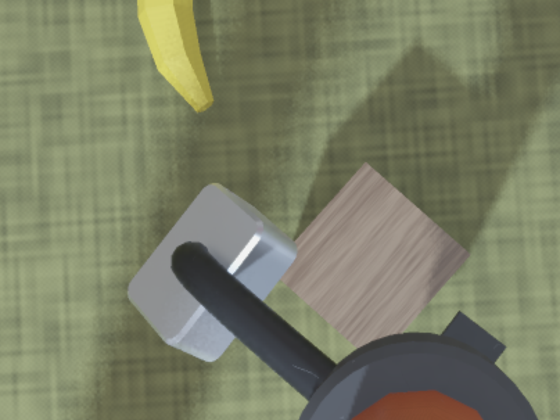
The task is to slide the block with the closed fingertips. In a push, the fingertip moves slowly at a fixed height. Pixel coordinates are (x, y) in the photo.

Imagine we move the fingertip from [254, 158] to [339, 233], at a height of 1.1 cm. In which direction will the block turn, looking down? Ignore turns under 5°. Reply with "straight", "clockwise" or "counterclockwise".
straight
